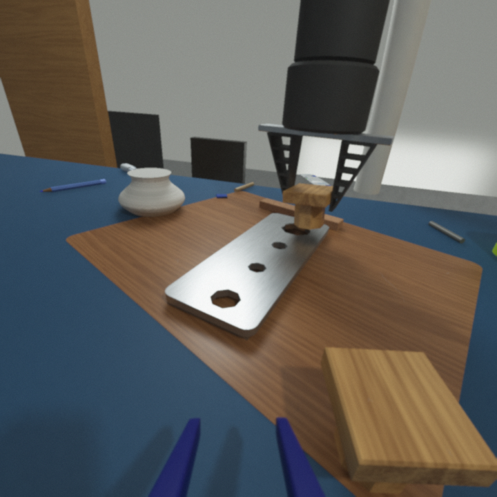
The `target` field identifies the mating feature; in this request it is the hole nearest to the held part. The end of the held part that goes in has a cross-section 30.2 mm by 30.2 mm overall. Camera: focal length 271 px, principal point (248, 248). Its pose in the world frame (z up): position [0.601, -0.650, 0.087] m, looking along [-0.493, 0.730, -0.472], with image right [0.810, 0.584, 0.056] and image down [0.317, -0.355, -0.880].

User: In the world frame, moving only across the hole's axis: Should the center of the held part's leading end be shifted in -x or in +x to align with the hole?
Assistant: -x

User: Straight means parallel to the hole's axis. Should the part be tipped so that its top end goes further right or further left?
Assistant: right

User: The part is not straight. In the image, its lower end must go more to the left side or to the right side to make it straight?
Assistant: left

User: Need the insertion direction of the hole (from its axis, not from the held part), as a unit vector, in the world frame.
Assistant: [0.00, 0.00, -1.00]

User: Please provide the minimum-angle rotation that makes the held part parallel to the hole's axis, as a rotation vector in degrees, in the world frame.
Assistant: [1, 6, 0]

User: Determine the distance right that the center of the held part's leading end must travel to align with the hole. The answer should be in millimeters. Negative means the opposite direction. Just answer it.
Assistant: -13.0

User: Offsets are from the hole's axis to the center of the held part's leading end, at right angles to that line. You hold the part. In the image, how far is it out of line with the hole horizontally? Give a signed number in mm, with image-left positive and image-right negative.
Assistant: -13.0 mm

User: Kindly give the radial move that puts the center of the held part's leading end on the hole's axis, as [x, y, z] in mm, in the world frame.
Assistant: [-13.2, -2.0, 0.0]

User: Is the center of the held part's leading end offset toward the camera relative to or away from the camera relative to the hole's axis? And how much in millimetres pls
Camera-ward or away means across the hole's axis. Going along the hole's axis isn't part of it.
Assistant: Hard to tell from this view: probably between 12.0 mm toward and 1.0 mm away. A closer look or another angle would help.
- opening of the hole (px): (296, 228)
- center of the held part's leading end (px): (308, 224)
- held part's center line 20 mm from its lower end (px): (310, 207)
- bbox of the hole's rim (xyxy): [282, 223, 310, 234]
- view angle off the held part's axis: 71°
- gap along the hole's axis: 8.9 mm
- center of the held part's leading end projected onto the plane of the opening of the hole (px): (307, 231)
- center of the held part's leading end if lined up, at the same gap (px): (297, 221)
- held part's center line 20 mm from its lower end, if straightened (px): (311, 207)
